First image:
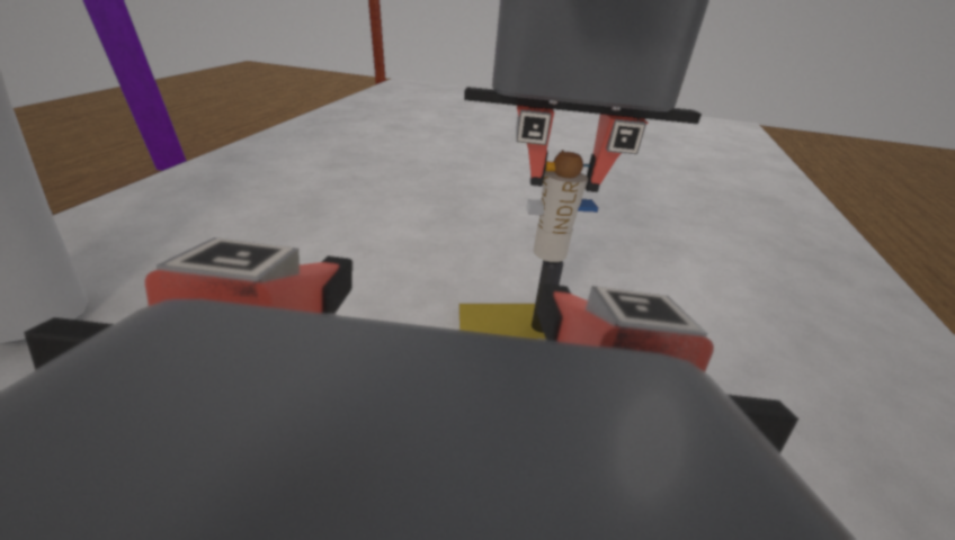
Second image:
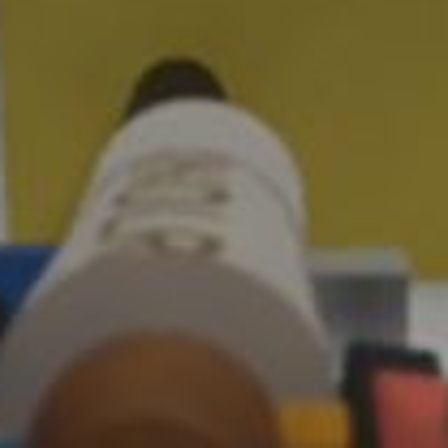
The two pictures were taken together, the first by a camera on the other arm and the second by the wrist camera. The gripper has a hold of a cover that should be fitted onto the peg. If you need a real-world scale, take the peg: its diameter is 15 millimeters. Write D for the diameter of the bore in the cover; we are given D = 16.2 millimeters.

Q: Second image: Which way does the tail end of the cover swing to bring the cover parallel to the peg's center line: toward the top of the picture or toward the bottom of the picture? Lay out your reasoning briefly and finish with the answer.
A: Leading end at [197, 202]
50 mm back along its center line: [168, 385]
If it were straight, that would be at [190, 341]
The difference has a component of 44.0 px toward the bottom of the picture
At about 11.86 px/mm, that's 44.0 / 11.86 = 3.7 mm
Its tail end leans asin(3.7 / 50) = 4° that way, so its leading end points toward the top of the picture
Answer: Up

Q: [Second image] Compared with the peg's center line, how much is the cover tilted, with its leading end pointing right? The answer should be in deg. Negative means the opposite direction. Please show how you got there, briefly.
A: Leading end at [197, 202]
50 mm back along its center line: [168, 385]
If it were straight, that would be at [190, 341]
The difference has a component of 22.7 px left
At about 12.56 px/mm, that's 22.7 / 12.56 = 1.8 mm
Its tail end leans asin(1.8 / 50) = 2° that way, so its leading end points right
Answer: +2
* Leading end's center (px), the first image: [549, 253]
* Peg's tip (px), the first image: [553, 260]
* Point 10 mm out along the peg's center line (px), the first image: [556, 248]
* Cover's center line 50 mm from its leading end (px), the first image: [563, 184]
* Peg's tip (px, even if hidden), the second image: [166, 191]
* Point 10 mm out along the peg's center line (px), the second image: [163, 211]
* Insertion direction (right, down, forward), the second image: [-0.04, -0.29, 0.95]
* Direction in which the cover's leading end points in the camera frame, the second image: [-0.01, -0.36, 0.93]
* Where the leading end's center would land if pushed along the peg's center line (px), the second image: [197, 191]
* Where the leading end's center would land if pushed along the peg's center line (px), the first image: [548, 260]
